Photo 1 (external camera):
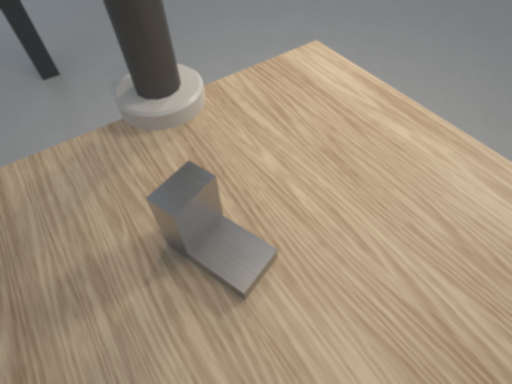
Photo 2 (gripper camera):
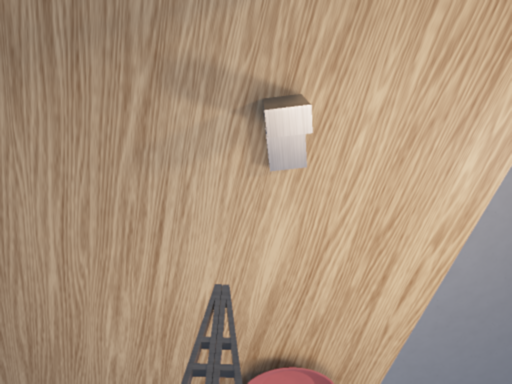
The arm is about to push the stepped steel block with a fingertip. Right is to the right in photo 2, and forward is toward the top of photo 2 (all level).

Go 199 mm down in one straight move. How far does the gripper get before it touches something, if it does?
All the way
